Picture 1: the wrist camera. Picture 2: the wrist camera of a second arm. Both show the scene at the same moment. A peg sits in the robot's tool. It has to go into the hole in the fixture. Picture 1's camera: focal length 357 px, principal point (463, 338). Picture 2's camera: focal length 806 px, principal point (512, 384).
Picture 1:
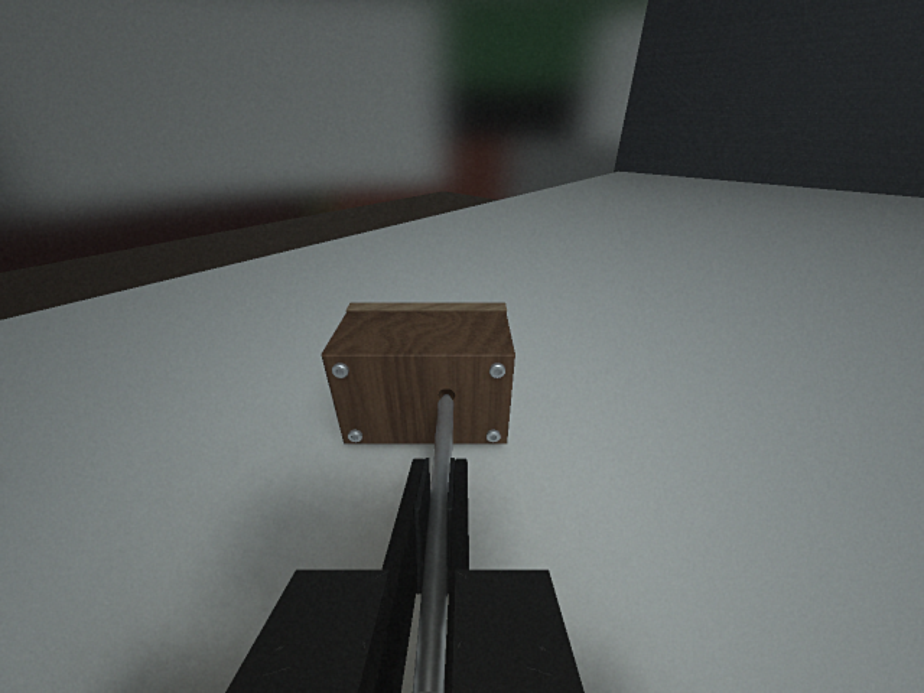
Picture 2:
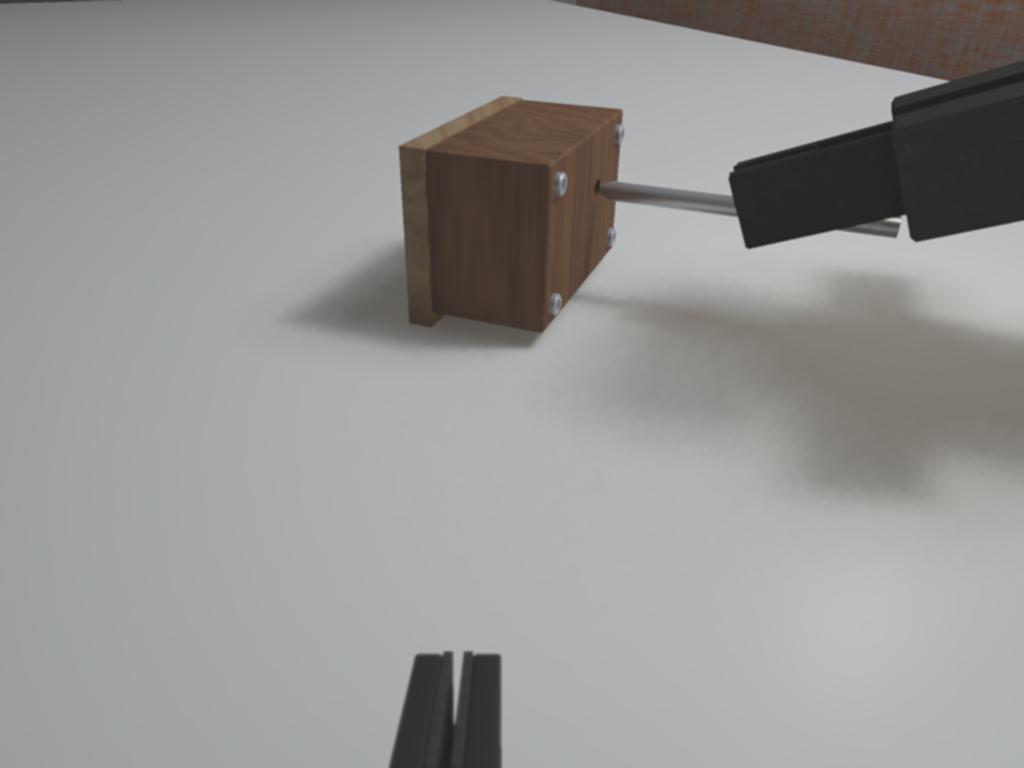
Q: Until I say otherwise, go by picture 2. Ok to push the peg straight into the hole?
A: Yes. It's lined up and straight, so push it straight in.
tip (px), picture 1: (446, 397)
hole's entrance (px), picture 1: (446, 395)
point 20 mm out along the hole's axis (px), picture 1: (444, 440)
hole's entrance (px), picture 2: (597, 189)
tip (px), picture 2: (601, 189)
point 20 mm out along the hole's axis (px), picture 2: (672, 199)
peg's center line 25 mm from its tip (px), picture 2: (696, 201)
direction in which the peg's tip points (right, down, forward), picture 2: [-0.93, -0.20, 0.31]
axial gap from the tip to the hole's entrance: 1.2 mm
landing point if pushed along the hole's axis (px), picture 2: (597, 189)
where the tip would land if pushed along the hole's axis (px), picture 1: (446, 394)
